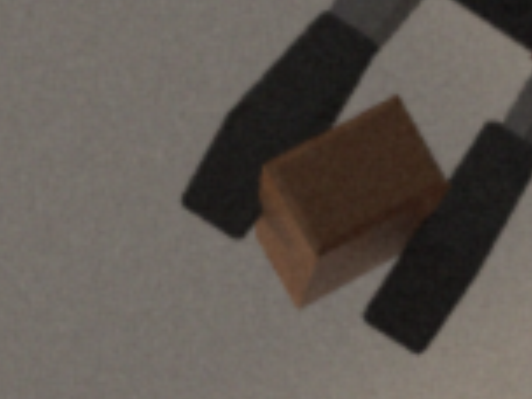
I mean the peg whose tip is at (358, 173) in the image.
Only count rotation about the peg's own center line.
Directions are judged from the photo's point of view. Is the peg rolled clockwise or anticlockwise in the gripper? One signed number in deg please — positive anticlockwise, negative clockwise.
-27.9
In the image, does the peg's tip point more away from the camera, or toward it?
toward
